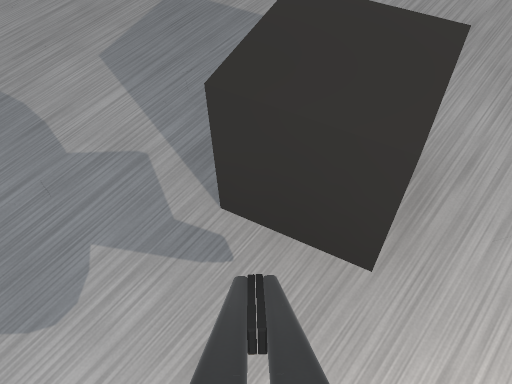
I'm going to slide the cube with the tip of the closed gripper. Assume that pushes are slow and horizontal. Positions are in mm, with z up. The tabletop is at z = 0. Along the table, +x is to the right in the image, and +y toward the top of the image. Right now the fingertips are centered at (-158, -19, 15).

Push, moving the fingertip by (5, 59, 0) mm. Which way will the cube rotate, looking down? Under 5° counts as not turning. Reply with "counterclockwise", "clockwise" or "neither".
clockwise

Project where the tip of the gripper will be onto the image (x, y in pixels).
(268, 138)

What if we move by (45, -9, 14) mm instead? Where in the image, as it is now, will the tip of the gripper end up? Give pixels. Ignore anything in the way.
(431, 289)

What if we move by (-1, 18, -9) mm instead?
(252, 245)
